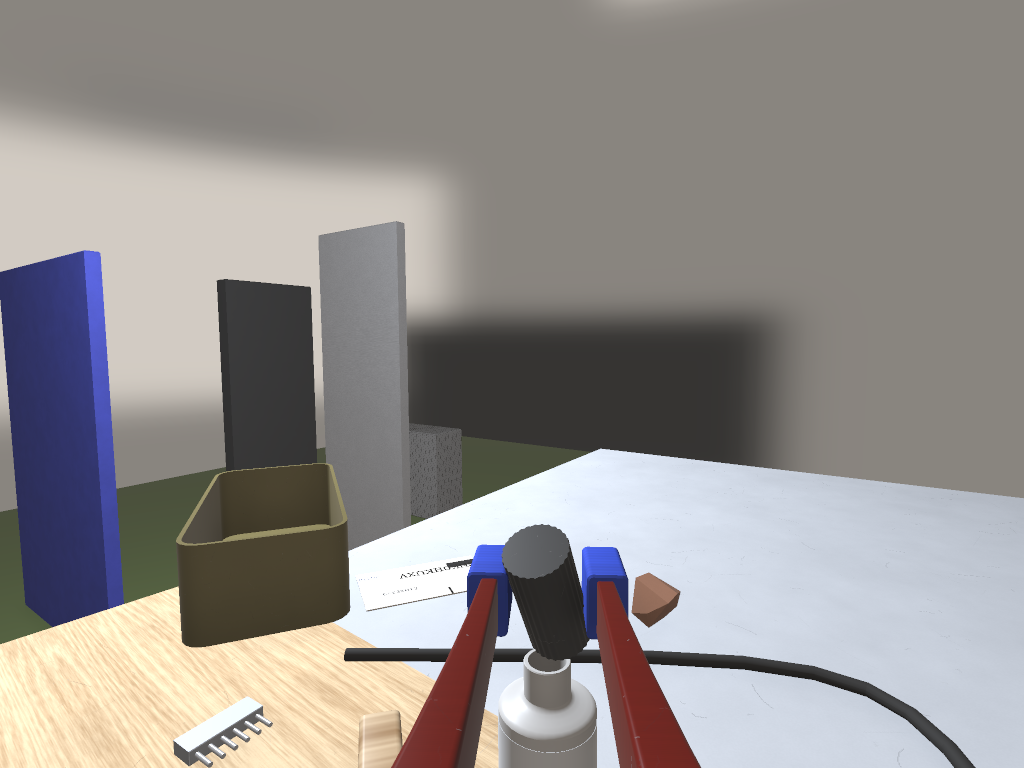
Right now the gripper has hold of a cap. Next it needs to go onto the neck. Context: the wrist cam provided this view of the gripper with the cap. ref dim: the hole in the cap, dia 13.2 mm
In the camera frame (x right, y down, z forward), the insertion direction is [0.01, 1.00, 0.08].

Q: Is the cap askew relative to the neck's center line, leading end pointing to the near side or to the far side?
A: Far side

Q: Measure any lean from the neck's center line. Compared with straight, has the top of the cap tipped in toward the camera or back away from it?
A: It has tipped 25 degrees in toward the camera.

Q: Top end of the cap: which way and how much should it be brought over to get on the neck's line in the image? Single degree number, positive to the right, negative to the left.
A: 12°

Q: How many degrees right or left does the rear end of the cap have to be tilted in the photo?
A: 12° right.

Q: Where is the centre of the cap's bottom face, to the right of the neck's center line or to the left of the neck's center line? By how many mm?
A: 3.5 mm right

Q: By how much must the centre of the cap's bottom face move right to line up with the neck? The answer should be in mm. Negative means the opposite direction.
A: -3.5

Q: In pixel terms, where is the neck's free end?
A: [547, 659]

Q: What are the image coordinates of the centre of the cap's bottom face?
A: [560, 630]

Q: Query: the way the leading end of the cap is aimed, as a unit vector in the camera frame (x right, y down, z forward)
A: [0.24, 0.85, 0.47]

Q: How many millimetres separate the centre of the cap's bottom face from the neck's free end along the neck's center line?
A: 8.3 mm

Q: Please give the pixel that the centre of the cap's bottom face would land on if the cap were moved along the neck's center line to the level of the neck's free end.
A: [560, 660]

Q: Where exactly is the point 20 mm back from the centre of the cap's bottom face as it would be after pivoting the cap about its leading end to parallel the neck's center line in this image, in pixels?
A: [560, 558]
